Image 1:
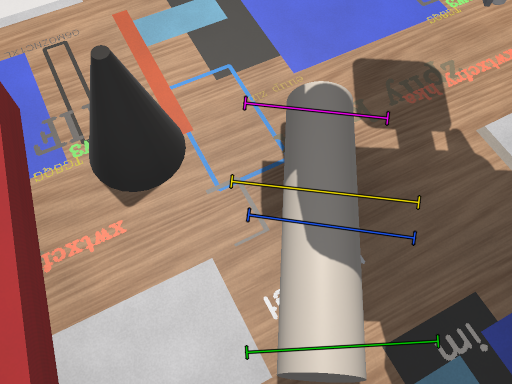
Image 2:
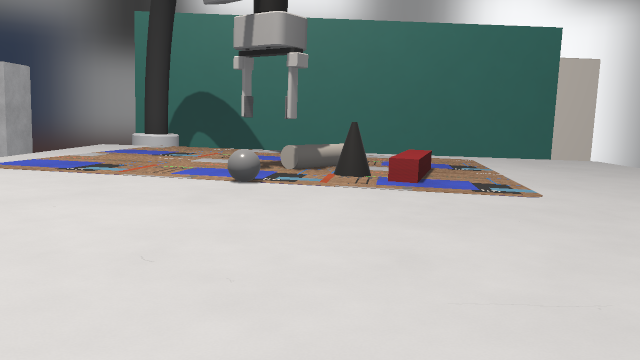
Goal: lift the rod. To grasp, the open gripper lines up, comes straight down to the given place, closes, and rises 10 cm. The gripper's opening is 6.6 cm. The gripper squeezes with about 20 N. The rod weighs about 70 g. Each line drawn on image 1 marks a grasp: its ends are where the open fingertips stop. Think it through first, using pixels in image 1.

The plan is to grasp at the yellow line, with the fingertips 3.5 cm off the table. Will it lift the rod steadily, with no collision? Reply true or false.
Open fingertips: (231, 181) and (418, 202)
Way in: clear.
Between the pads: nothing. They close 0.5 cm short of it.
Answer: false
